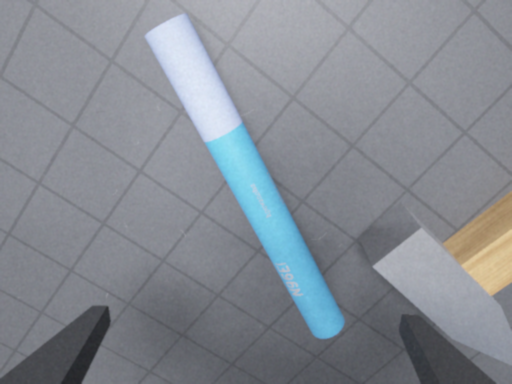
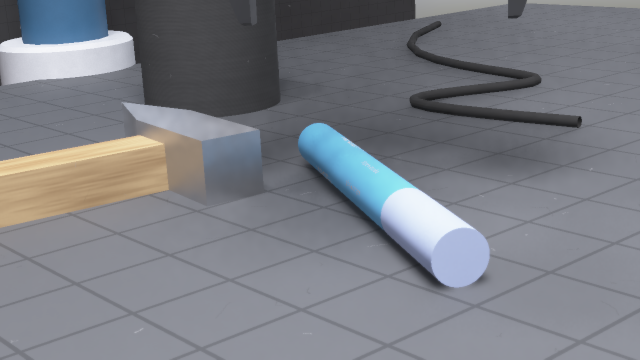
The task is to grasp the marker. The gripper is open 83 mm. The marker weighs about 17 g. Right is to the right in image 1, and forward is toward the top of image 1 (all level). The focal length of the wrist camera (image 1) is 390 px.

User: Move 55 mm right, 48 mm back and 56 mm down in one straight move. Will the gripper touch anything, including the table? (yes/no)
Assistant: yes

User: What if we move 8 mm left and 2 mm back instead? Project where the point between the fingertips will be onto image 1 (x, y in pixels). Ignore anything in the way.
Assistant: (225, 321)

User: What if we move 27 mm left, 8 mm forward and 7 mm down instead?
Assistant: (164, 279)
